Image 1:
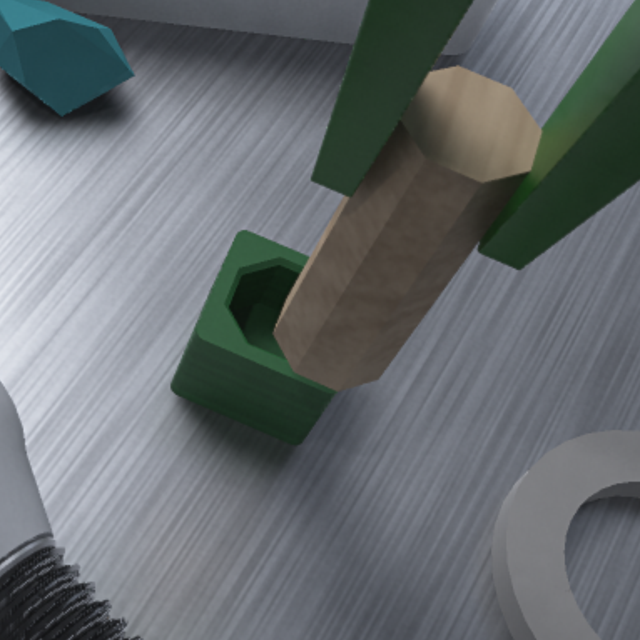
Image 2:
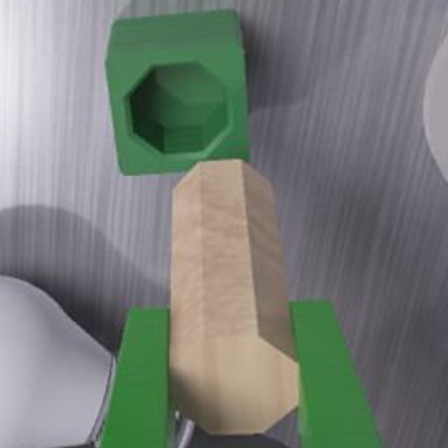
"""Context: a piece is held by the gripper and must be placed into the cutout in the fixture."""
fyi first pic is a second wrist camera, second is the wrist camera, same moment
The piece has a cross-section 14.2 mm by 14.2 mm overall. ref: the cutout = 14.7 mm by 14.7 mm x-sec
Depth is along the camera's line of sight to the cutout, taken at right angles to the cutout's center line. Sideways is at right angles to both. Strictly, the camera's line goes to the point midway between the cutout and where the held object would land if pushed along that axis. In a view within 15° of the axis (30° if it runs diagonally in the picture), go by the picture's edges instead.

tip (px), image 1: (331, 339)
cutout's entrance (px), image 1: (286, 309)
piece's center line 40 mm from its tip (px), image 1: (466, 127)
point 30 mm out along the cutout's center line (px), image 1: (365, 169)
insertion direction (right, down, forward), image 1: [-0.16, 0.50, 0.85]
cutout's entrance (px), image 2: (178, 112)
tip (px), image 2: (222, 203)
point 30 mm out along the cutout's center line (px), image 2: (177, 215)
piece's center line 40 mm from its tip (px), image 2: (233, 382)
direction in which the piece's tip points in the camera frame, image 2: [0.06, -0.52, 0.85]
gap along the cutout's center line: 10.7 mm
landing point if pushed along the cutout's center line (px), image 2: (220, 168)
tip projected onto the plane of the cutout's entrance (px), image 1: (304, 382)

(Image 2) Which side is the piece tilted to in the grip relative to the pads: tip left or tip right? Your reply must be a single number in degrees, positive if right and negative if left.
0

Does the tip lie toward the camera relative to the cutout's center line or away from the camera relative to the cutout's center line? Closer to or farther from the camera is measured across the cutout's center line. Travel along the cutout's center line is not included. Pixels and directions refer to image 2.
away

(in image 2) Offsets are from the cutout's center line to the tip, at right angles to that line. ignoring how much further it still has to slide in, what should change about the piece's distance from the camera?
make it closer

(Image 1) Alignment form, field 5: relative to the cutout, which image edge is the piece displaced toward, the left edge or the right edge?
Right edge

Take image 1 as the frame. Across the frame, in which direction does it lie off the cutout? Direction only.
right
